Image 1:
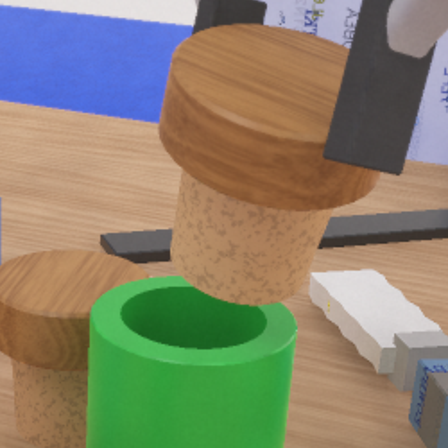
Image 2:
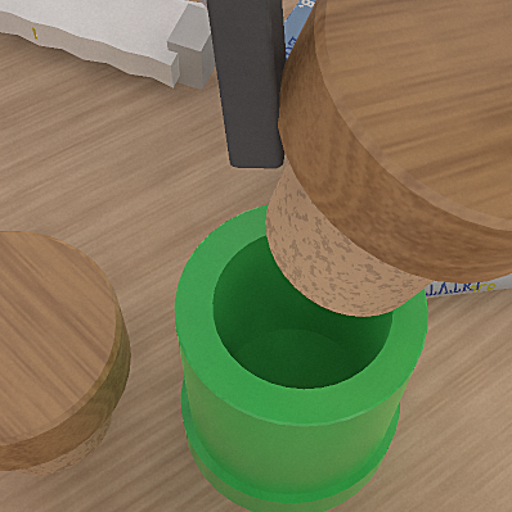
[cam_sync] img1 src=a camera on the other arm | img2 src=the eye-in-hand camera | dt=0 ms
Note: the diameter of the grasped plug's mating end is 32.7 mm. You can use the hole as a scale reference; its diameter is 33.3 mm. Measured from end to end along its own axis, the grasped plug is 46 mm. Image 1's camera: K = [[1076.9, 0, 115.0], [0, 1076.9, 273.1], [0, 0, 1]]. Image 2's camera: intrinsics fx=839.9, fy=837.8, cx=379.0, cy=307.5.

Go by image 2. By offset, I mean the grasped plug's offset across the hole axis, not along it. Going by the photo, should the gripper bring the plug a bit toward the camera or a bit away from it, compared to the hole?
A bit toward the camera, 6.8 mm.

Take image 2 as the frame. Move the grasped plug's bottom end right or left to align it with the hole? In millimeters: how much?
left, 5.9 mm

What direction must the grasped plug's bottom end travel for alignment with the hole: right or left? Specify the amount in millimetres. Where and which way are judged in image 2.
left, 5.9 mm

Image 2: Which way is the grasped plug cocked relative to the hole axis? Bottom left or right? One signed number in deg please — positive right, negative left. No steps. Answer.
-16.3

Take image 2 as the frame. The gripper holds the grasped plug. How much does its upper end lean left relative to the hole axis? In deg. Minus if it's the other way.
-16.3
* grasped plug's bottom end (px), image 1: [237, 261]
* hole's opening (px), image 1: [193, 315]
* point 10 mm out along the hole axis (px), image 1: [196, 275]
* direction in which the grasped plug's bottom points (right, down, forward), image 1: [-0.15, 0.78, 0.61]
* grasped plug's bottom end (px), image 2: [348, 237]
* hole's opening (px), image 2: [304, 305]
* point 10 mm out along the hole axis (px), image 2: [307, 279]
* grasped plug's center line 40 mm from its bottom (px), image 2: [461, 99]
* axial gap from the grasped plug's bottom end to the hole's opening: 15.0 mm
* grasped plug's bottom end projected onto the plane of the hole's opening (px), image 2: [340, 279]
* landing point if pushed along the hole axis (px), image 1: [232, 322]

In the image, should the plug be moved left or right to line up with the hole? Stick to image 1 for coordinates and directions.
Left

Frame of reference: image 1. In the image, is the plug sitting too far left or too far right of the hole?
Right
